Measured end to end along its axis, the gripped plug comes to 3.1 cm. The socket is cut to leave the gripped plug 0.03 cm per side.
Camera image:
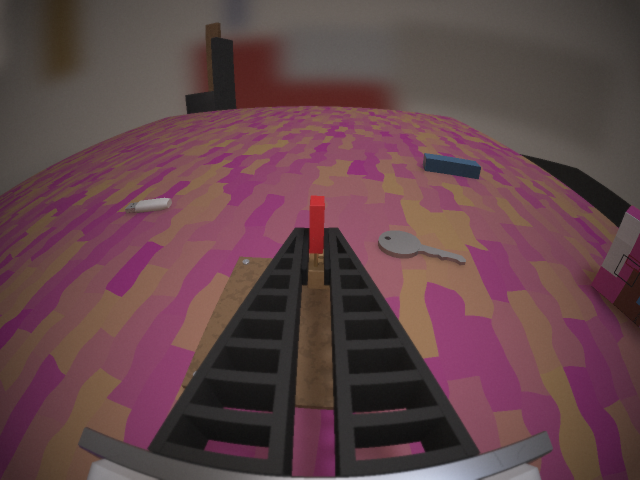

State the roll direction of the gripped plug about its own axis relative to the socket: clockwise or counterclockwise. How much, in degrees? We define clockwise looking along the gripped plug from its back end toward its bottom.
counterclockwise, 4°
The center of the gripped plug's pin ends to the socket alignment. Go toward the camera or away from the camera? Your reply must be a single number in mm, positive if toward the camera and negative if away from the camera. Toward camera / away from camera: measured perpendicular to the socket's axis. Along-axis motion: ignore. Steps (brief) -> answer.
Bottom at (315, 262), socket at (321, 260)
Gap along the axis ≈ 0.3 mm
Pushed straight in, it lands at (315, 263)
Its miss has a component of 3.1 px toward the camera
Scale that way ≈ 1.26 px/mm
Offset = 3.1 / 1.26 = 2.5 mm
=> -2.5
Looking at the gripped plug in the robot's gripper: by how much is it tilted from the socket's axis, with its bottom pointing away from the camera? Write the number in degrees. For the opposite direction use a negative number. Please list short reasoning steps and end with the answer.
If it were straight, the gripped plug would be seen about 53° from end-on
It's seen about 56° from end-on
Its back end leans 56 - 53 = 3° away from the camera, so its bottom points toward the camera
=> -3
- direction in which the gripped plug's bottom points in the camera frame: [-0.03, 0.87, 0.50]
